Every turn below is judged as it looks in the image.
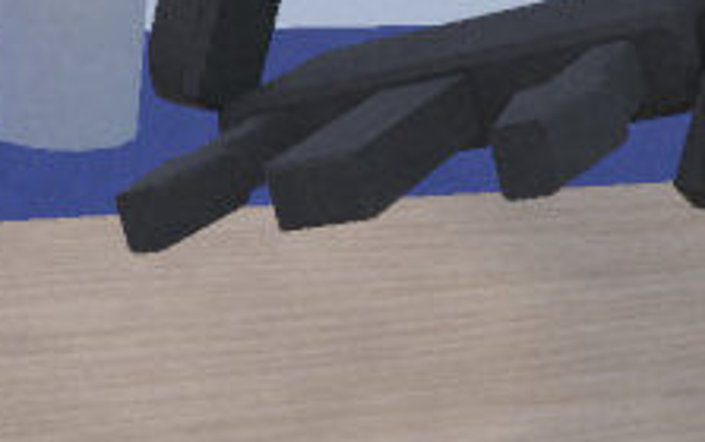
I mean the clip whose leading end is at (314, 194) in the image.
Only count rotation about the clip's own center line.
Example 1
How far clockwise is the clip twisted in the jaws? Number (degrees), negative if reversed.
-20
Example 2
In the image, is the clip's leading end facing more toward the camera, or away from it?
toward
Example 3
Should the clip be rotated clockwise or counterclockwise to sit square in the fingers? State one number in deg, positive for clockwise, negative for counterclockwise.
+20
